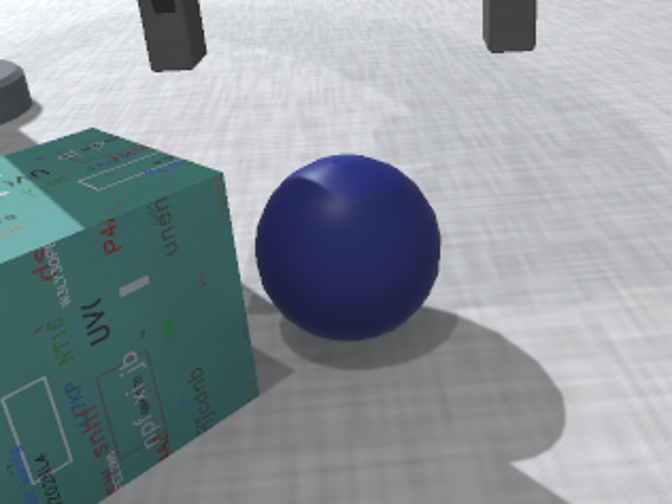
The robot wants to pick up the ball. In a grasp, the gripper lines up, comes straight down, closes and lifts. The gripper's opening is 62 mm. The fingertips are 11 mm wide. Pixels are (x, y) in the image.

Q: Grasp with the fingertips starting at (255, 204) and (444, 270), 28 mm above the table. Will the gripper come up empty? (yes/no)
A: no
